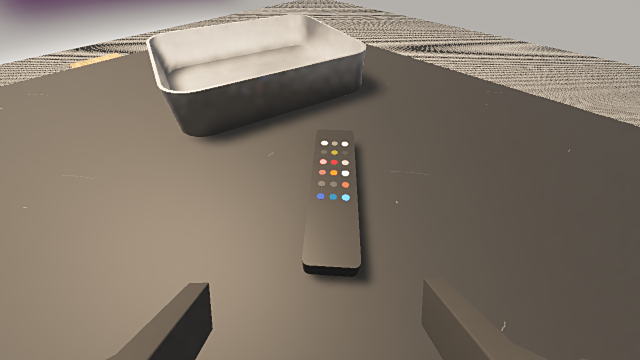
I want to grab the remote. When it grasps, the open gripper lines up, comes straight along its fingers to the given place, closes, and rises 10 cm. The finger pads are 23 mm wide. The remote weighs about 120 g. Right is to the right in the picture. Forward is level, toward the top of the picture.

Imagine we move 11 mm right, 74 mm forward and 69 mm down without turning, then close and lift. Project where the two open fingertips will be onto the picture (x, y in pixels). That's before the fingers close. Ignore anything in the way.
(277, 233) and (384, 231)

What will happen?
It's held firmly, and lifts cleanly.
